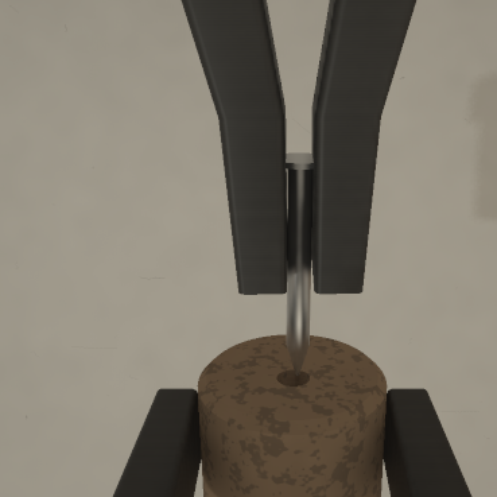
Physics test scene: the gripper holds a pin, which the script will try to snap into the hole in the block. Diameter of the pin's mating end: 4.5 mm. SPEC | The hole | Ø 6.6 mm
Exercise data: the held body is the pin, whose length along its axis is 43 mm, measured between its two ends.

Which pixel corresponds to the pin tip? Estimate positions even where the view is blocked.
(297, 374)

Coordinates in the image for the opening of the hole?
(293, 377)

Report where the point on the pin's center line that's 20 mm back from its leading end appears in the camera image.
(298, 280)

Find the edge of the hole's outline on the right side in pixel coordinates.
(309, 377)

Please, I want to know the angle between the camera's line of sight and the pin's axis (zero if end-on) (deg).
58

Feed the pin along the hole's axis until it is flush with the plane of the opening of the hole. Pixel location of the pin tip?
(297, 380)

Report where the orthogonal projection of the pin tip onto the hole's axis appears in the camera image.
(293, 371)

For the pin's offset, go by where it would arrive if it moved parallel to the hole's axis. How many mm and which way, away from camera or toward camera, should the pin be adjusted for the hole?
1 mm away from the camera.

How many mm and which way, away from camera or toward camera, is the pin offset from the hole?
1 mm toward the camera.

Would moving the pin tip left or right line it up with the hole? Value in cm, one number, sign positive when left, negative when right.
+0.1

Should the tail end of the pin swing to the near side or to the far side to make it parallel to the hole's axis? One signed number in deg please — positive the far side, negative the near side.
+2
